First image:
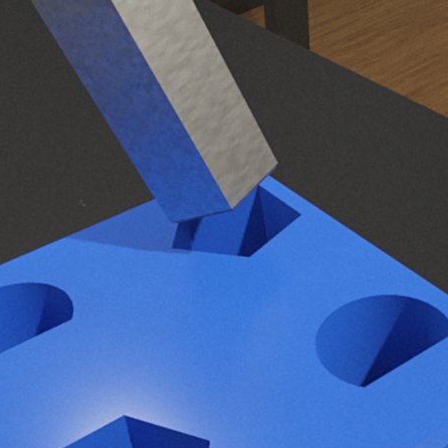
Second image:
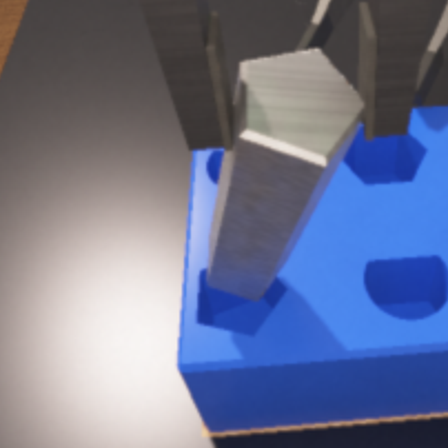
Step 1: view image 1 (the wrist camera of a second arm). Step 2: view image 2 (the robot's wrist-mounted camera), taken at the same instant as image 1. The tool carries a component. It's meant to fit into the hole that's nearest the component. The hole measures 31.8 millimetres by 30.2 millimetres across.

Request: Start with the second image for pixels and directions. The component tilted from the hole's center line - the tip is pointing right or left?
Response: Left

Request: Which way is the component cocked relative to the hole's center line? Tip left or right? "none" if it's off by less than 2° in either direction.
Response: Left

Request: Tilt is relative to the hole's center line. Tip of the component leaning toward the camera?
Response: No

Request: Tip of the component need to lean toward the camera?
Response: Yes

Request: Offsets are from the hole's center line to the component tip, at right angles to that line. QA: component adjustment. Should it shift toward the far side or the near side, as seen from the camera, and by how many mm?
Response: Near side, 3.8 mm

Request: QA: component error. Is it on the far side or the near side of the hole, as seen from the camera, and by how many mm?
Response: Far side, 3.8 mm

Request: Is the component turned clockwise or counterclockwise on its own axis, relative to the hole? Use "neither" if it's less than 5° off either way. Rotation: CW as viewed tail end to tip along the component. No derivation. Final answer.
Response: neither

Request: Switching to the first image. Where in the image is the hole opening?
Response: [232, 220]

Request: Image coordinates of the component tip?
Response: [223, 190]

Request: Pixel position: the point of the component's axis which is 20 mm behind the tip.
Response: [179, 114]

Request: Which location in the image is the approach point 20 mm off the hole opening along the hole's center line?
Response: [218, 146]

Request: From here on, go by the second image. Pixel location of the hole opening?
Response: [238, 292]

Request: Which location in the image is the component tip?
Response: [243, 261]

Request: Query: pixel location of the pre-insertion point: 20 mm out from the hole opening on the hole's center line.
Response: [230, 261]

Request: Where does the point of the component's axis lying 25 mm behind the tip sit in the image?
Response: [253, 234]

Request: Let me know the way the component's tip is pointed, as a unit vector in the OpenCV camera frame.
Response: [-0.21, 0.49, 0.85]

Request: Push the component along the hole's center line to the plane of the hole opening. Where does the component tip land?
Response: [247, 280]

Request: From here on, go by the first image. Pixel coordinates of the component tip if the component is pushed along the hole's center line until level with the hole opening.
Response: [231, 233]

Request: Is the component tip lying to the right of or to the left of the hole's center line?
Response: Left

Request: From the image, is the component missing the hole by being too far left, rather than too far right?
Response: Yes
